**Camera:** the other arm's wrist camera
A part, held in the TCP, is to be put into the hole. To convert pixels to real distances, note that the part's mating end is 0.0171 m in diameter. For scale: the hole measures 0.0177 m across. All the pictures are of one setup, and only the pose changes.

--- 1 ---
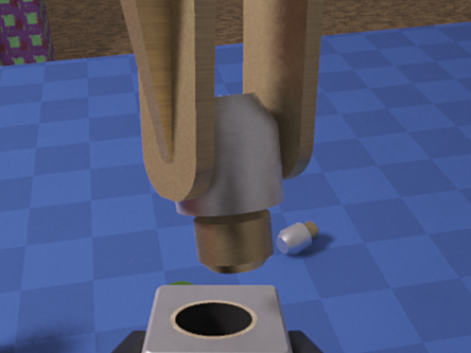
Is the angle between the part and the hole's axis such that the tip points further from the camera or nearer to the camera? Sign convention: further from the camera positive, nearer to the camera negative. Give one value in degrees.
-5
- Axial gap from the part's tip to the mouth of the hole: 12.1 mm

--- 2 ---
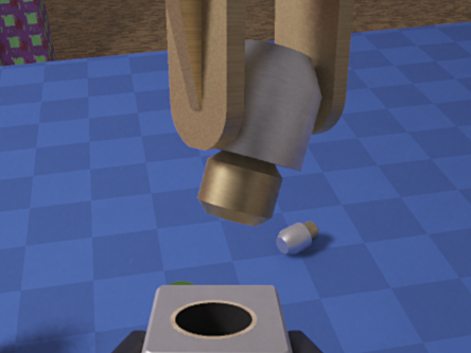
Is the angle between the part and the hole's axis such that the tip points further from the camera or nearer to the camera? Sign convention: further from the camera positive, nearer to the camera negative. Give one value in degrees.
-11
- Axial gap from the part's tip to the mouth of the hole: 22.6 mm

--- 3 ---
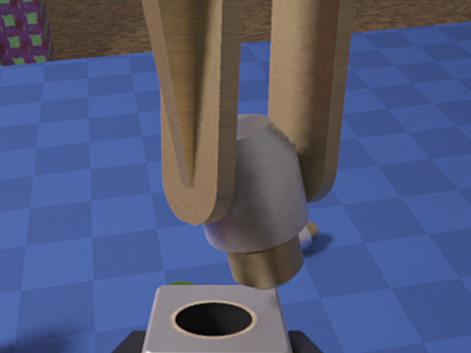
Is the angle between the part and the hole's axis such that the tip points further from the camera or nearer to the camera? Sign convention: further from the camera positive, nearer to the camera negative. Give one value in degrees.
11
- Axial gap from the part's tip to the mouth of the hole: 7.4 mm

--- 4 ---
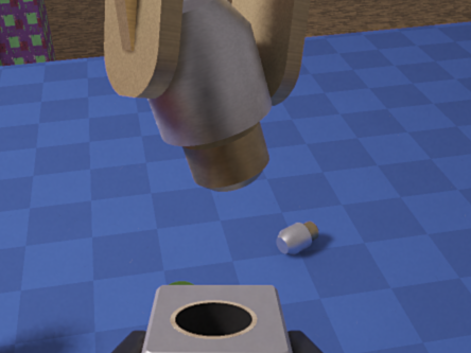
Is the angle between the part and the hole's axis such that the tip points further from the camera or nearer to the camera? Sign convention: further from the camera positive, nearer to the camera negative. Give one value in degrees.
13
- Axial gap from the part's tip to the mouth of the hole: 31.7 mm

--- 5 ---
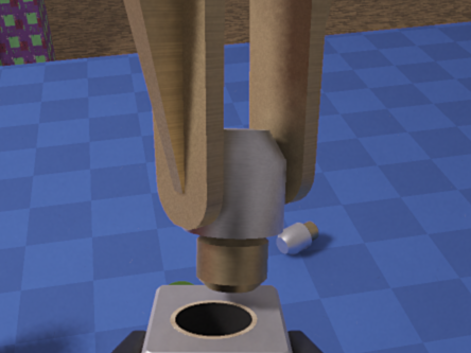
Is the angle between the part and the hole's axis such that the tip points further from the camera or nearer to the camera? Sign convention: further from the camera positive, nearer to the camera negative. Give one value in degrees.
-7
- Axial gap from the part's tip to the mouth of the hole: 3.8 mm

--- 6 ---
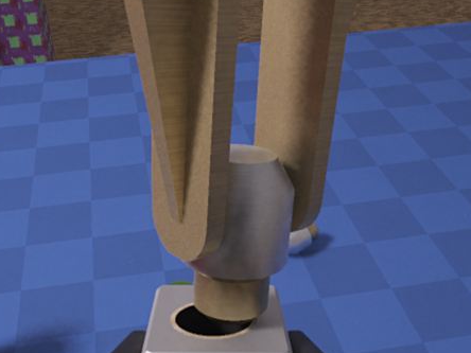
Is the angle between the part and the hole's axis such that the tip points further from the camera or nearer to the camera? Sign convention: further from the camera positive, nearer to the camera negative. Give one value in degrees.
4
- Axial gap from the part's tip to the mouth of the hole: 0.9 mm

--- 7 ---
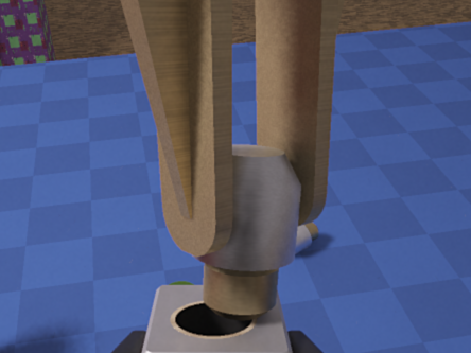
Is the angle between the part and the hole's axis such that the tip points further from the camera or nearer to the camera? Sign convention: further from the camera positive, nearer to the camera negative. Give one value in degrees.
-1
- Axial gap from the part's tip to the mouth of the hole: 0.5 mm

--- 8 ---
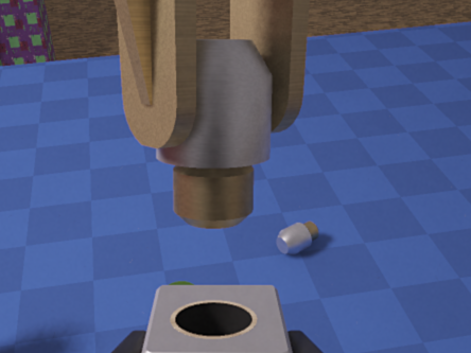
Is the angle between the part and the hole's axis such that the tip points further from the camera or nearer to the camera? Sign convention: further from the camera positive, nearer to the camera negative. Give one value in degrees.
0
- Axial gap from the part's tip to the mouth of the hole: 23.2 mm
